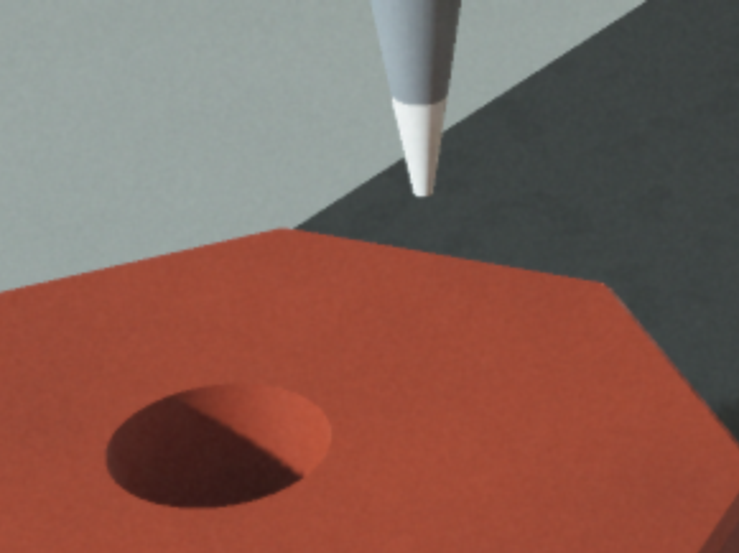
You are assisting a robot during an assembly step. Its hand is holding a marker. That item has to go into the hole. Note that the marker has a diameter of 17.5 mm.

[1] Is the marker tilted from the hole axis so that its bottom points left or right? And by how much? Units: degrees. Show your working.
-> Bottom at [423, 192]
10 mm back along its center line: [419, 92]
If it were straight, that would be at [414, 93]
The difference has a component of 5.3 px right
At about 10.85 px/mm, that's 5.3 / 10.85 = 0.5 mm
Its upper end leans asin(0.5 / 10) = 3° that way, so its bottom points left
Final answer: 3° left
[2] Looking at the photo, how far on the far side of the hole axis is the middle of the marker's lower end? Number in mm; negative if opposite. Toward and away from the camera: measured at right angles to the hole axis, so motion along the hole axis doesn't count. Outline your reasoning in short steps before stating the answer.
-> Bottom at [423, 192], hole at [218, 444]
Gap along the axis ≈ 2.3 mm
Pushed straight in, it lands at [425, 214]
Its miss has a component of 203.7 px farther from the camera
Scale that way ≈ 5.64 px/mm
Offset = 203.7 / 5.64 = 36.1 mm
Final answer: 36.1
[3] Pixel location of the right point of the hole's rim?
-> [331, 430]
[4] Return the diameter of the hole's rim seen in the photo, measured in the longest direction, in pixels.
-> 227
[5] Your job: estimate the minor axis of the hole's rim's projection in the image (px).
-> 121
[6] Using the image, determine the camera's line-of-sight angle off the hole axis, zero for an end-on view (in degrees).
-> 58
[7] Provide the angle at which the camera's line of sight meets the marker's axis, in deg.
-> 64
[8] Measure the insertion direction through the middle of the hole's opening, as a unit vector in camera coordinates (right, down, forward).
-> [0.06, 0.76, 0.64]
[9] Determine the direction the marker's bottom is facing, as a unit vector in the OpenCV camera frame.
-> [0.02, 0.78, 0.63]
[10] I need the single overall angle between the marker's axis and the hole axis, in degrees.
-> 3
